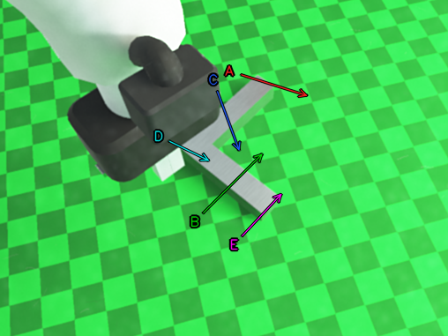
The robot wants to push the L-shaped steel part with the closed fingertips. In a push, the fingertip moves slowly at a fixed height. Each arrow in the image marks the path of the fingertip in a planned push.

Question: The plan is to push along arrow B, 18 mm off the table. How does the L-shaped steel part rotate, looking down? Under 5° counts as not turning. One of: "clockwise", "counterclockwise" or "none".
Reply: counterclockwise
